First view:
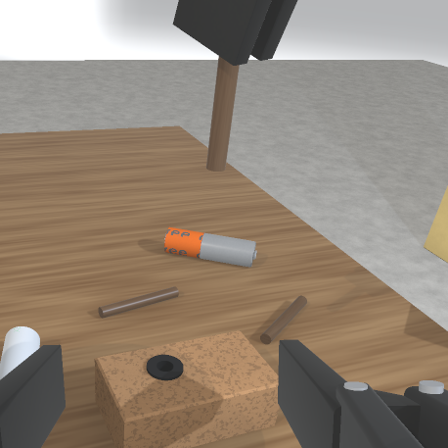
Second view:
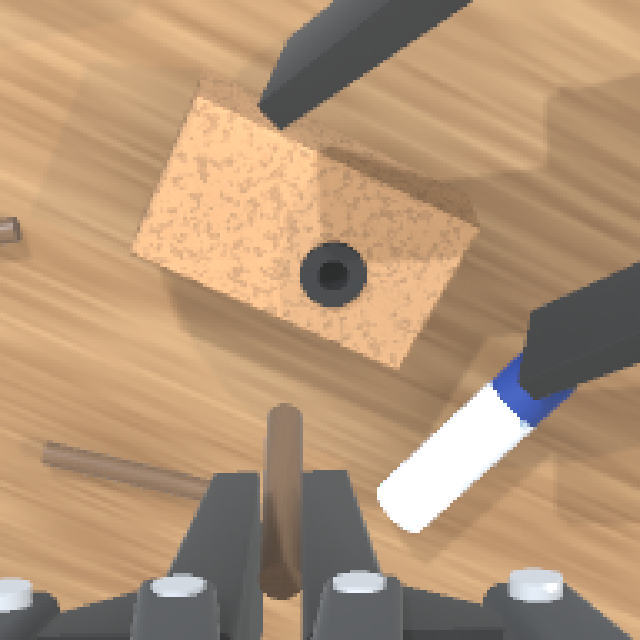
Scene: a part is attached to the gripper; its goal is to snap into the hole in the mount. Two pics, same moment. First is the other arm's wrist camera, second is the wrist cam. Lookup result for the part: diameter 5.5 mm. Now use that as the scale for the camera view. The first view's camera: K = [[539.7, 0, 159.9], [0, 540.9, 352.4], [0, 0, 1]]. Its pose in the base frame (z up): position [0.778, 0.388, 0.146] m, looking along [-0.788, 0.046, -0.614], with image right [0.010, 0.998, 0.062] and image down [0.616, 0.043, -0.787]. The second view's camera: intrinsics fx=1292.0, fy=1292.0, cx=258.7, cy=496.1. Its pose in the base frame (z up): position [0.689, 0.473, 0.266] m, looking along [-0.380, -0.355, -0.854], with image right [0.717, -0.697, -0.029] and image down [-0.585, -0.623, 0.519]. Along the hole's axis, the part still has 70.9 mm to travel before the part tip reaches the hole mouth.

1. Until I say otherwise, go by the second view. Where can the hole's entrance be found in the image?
[333, 276]

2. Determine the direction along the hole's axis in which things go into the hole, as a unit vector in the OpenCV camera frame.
[0.03, -0.52, 0.85]

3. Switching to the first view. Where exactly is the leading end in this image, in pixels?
[215, 168]

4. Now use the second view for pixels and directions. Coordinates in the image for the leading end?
[284, 419]

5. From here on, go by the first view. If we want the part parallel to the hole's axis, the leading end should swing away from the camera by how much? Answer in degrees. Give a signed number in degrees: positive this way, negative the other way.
0

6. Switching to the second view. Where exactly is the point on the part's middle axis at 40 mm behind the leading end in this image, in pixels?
[281, 571]

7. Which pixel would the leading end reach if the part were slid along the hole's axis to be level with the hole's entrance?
[289, 252]

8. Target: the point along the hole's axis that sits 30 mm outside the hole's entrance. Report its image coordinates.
[336, 338]

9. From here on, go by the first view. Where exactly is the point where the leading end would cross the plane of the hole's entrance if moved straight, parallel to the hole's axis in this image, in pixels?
[191, 362]

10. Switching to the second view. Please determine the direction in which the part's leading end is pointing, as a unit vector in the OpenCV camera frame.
[0.03, -0.52, 0.85]

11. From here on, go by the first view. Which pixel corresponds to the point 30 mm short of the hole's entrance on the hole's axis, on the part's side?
[171, 294]

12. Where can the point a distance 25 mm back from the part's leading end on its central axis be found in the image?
[227, 70]

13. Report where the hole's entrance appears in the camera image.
[165, 366]

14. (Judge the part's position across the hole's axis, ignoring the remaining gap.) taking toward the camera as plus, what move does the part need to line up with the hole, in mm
+3.8 mm

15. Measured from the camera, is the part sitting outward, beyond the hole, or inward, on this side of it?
Outward

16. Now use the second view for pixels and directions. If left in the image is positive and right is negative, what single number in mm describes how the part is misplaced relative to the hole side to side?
+8.6 mm

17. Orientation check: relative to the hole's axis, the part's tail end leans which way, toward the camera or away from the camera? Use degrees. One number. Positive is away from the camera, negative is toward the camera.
0
